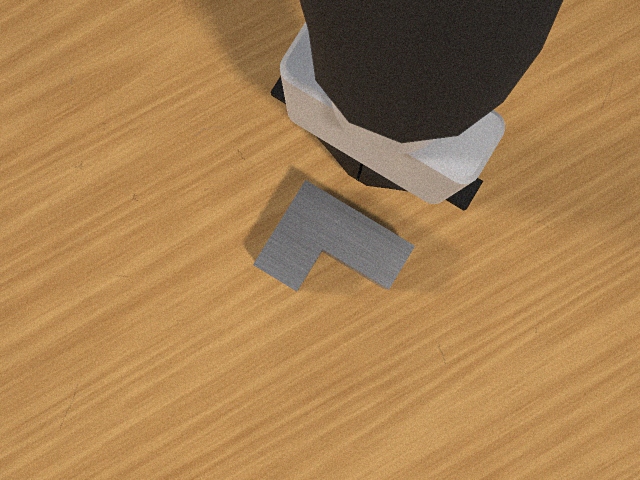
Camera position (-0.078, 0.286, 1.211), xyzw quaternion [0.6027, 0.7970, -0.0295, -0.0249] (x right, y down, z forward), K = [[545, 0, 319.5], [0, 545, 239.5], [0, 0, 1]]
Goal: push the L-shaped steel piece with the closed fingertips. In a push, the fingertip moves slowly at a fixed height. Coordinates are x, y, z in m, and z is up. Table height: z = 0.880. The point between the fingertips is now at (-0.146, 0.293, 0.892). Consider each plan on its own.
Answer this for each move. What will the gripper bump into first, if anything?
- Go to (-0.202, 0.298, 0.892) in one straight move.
Nothing
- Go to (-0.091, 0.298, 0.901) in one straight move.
The L-shaped steel piece
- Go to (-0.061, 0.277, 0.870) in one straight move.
The L-shaped steel piece
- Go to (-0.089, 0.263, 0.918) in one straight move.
The L-shaped steel piece
